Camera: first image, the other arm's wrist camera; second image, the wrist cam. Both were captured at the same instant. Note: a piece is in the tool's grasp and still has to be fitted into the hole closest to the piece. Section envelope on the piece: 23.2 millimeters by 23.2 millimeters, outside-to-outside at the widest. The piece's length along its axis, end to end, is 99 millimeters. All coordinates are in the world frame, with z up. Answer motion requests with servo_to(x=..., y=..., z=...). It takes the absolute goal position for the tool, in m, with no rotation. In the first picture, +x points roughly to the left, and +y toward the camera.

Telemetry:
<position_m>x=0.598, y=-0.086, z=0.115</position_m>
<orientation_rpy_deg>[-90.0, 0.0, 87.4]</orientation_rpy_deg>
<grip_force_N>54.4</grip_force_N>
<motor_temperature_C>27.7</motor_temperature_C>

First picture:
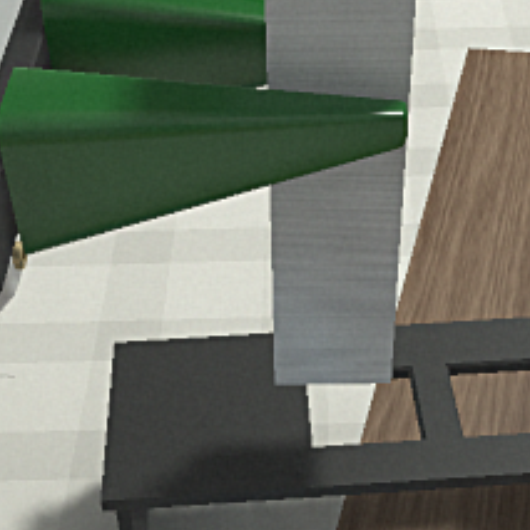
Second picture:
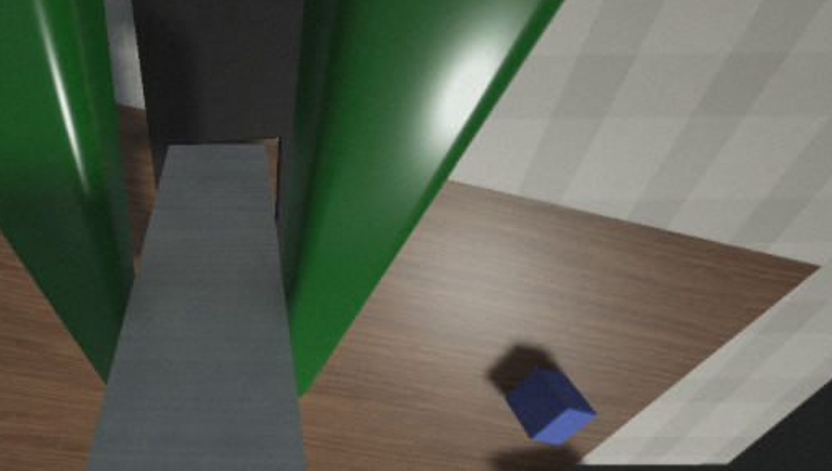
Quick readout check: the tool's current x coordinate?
0.598 m
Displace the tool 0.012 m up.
servo_to(x=0.598, y=-0.086, z=0.127)
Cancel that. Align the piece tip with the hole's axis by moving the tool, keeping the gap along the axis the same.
servo_to(x=0.591, y=-0.093, z=0.115)
